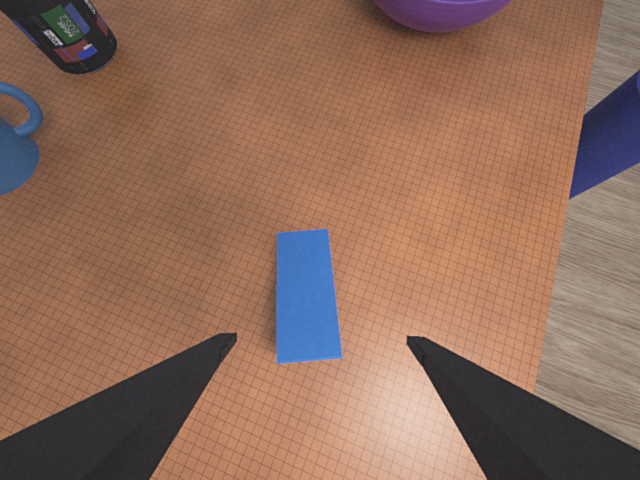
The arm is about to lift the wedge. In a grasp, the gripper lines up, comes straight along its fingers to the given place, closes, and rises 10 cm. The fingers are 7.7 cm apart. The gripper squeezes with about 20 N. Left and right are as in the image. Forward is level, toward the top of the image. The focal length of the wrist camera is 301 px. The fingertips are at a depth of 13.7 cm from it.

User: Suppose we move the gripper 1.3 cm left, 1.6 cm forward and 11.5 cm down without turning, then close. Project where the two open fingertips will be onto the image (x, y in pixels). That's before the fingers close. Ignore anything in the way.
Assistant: [260, 312] and [352, 314]

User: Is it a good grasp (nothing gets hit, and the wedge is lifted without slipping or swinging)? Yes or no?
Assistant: Yes

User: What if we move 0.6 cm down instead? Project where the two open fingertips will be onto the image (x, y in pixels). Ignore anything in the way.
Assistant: [240, 336] and [402, 339]

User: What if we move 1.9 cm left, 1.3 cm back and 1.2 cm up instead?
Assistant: [180, 371] and [369, 375]

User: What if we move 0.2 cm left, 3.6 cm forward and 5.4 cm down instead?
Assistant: [260, 277] and [376, 279]

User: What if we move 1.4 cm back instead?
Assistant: [234, 369] and [408, 372]
